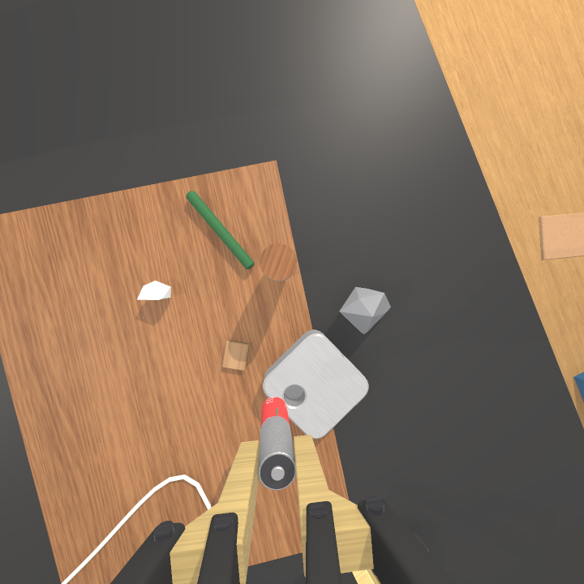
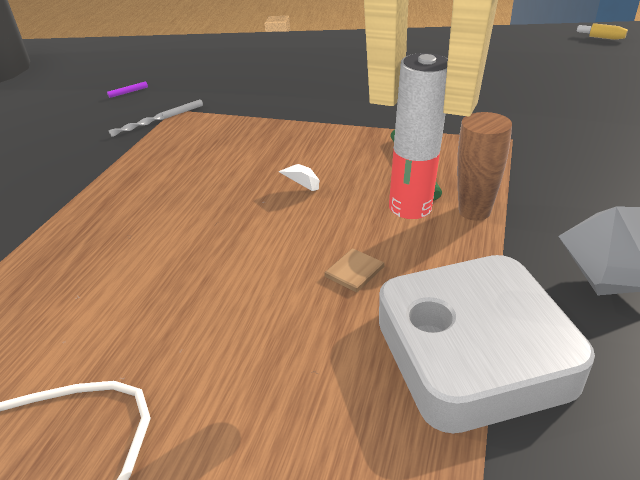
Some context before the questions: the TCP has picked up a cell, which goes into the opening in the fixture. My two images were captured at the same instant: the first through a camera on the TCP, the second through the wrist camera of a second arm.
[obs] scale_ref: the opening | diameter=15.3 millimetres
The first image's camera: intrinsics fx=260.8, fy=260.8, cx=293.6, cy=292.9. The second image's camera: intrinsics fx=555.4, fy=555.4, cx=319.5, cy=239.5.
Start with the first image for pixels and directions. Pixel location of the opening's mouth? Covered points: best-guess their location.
(294, 396)
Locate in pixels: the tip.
(274, 409)
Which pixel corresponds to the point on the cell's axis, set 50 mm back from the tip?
(277, 472)
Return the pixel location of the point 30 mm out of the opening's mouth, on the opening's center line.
(297, 418)
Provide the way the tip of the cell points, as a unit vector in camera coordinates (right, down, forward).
[-0.10, -0.02, 0.99]
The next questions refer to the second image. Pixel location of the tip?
(410, 207)
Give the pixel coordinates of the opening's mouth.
(430, 314)
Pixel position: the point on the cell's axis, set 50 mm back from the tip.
(426, 61)
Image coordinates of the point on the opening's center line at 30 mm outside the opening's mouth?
(436, 248)
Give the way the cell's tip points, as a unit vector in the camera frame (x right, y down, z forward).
[0.01, 0.77, 0.63]
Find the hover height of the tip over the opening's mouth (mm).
36.8 mm
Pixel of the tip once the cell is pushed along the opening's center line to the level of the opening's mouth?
(406, 287)
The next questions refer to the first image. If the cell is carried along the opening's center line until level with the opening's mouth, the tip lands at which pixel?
(275, 384)
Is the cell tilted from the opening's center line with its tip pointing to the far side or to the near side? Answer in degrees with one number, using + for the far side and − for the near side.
0
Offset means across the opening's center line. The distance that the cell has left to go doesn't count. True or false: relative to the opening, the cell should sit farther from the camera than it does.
True
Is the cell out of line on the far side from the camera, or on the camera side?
On the camera side, 9.5 mm.
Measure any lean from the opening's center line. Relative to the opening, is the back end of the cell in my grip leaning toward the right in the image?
Yes
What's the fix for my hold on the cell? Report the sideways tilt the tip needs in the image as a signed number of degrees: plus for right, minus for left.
3°
